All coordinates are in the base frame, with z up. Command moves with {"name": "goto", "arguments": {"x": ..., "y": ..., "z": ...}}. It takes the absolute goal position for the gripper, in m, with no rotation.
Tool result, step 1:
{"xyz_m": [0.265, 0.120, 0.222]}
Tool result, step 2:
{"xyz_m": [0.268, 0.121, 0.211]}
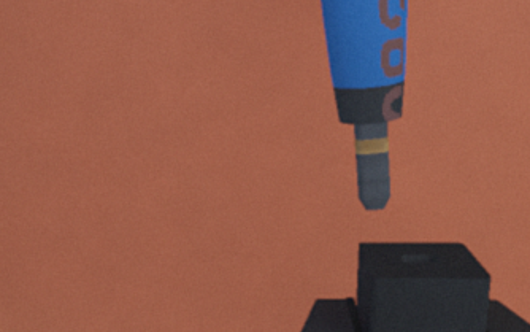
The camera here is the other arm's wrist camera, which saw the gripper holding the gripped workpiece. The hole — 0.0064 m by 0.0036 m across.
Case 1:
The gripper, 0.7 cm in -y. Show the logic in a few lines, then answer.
Now at [0.268, 0.121, 0.211]
Move by [0.000, -0.007, 0.000]
x: 0.268 + 0.000 = 0.268
y: 0.121 - 0.007 = 0.114
z: 0.211 + 0.000 = 0.211
=> {"name": "goto", "arguments": {"x": 0.268, "y": 0.114, "z": 0.211}}

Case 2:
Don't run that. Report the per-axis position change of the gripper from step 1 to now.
[0.003, 0.001, -0.011]
